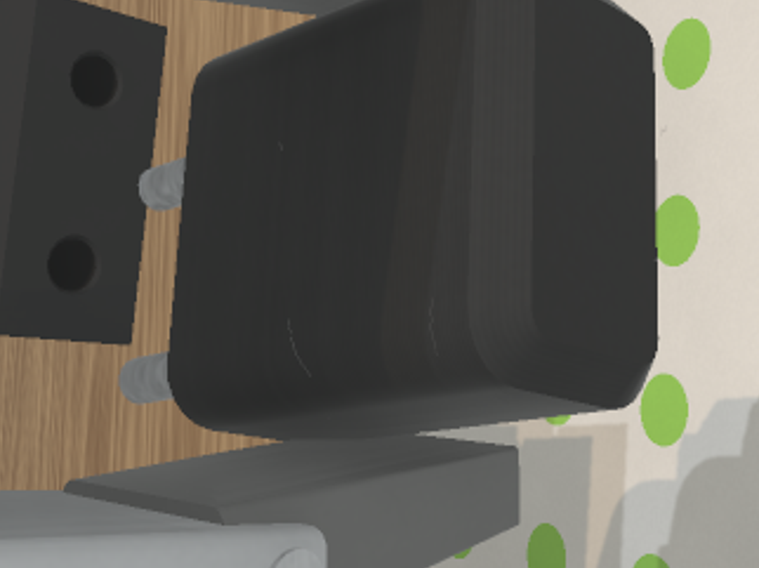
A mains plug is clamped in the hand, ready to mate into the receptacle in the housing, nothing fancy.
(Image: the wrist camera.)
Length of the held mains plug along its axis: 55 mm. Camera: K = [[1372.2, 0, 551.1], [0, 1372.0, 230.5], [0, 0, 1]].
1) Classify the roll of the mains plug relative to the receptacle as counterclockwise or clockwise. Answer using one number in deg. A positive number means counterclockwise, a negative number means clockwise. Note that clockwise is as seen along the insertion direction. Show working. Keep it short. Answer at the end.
Across its tip, its midline runs from (133, 403) to (156, 170)
Matched to the receptacle, that would run from (143, 404) to (147, 168)
So it's rolled about 5° clockwise
Final answer: -5
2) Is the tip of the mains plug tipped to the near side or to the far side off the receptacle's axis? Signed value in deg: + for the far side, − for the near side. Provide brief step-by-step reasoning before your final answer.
If it were straight, the mains plug would be seen about 34° from end-on
It's seen about 36° from end-on
Its back end leans 36 - 34 = 2° to the far side, so its tip points to the near side
Final answer: -2
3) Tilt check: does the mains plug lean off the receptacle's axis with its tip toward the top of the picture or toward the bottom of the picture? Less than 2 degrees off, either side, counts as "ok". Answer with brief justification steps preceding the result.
Tip at (145, 284)
50 mm back along its center line: (545, 182)
If it were straight, that would be at (546, 295)
The difference has a component of 113.1 px toward the top of the picture
At about 13.54 px/mm, that's 113.1 / 13.54 = 8.4 mm
Its back end leans asin(8.4 / 50) = 10° that way, so its tip points toward the bottom of the picture
Final answer: Down
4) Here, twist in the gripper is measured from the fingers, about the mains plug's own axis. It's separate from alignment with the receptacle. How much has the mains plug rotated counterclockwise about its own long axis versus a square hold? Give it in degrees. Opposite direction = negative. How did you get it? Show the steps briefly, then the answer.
Across its tip, its midline runs from (133, 403) to (156, 170)
Square in the fingers, that would run from (159, 403) to (131, 166)
So it's rolled about 14° clockwise
Final answer: -14
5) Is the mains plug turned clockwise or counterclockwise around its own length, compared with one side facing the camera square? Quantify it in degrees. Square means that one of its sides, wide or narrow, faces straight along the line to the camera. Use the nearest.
Clockwise, 24 degrees
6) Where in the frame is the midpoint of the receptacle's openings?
(86, 172)
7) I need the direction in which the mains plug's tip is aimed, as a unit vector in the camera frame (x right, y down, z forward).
[-0.77, 0.18, 0.61]
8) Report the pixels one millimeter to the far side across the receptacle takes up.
8.8
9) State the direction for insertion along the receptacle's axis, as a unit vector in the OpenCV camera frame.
[-0.78, 0.01, 0.63]
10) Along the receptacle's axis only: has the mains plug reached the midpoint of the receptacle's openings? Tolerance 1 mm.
No
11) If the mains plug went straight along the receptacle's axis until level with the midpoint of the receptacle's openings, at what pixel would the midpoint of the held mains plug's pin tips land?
(83, 282)
